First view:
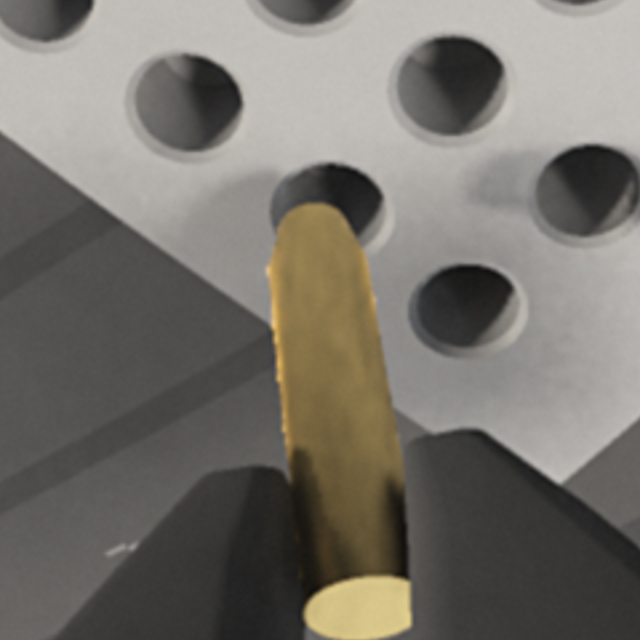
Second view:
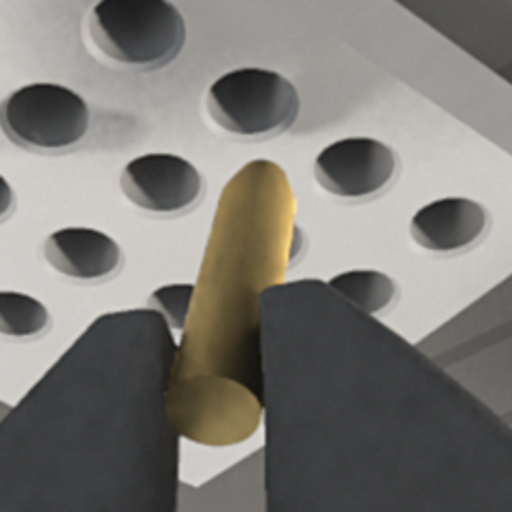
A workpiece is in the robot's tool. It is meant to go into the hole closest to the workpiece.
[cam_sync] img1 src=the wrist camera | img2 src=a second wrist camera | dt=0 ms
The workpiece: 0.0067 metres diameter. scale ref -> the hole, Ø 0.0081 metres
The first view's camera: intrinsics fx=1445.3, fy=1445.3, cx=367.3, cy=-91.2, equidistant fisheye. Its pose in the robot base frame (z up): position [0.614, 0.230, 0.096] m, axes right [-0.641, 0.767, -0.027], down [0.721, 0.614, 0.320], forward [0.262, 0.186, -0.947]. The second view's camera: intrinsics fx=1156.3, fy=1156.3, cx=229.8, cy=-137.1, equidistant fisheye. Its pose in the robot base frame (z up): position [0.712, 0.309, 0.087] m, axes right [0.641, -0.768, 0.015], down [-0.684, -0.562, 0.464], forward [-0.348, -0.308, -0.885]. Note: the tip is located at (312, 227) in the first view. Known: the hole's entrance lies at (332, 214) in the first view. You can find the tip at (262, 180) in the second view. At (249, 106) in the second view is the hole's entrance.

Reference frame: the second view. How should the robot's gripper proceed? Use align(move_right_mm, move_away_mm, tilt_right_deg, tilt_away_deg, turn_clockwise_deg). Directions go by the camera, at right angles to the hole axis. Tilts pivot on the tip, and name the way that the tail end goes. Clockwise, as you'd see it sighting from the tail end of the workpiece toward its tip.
align(-0.9, -3.1, 8, 13, 0)
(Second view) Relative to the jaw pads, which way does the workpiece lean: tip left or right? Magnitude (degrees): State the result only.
5.1° right
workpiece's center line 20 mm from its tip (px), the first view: (344, 453)
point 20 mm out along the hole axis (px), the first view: (317, 374)
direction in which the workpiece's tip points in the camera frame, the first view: [-0.12, -0.51, 0.85]
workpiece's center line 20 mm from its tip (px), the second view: (233, 314)
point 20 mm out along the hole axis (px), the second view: (256, 263)
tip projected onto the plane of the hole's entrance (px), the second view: (259, 130)
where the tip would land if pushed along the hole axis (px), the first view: (318, 178)
